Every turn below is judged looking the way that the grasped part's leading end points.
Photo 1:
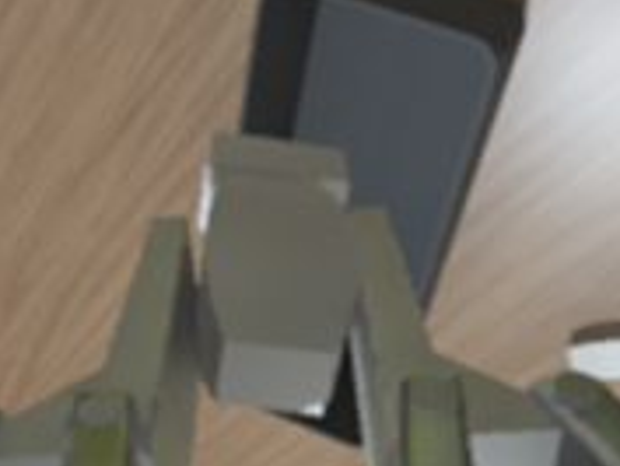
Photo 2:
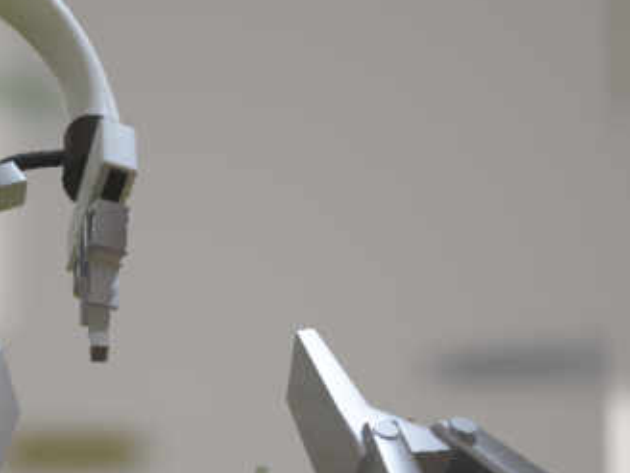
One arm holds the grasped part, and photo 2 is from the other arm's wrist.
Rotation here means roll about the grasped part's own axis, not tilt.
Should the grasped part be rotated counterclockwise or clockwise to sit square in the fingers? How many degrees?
12° counterclockwise

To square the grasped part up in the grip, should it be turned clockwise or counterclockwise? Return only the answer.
Counterclockwise
